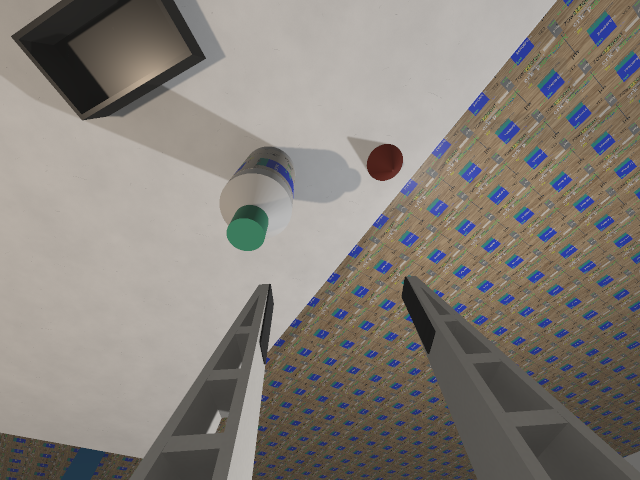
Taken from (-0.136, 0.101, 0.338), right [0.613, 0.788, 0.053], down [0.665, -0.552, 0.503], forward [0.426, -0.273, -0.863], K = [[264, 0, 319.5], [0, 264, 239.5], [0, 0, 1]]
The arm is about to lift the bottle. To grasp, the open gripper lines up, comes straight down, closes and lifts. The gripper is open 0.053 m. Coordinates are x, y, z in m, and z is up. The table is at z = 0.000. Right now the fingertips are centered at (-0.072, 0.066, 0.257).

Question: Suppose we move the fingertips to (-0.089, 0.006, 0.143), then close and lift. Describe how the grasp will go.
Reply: It's held firmly, and lifts cleanly.

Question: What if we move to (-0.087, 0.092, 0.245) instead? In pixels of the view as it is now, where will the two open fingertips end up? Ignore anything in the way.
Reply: (299, 218) and (432, 212)

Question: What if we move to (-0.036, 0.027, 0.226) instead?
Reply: (271, 326) and (358, 321)

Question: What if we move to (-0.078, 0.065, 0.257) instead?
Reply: (259, 287) and (392, 280)

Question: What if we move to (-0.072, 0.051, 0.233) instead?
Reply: (254, 277) and (360, 271)

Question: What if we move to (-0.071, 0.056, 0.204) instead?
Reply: (270, 243) and (360, 238)

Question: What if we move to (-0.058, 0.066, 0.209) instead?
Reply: (297, 252) and (388, 248)

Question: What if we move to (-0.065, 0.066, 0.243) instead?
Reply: (286, 282) and (400, 276)

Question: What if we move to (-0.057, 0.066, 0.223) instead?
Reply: (298, 267) and (396, 262)
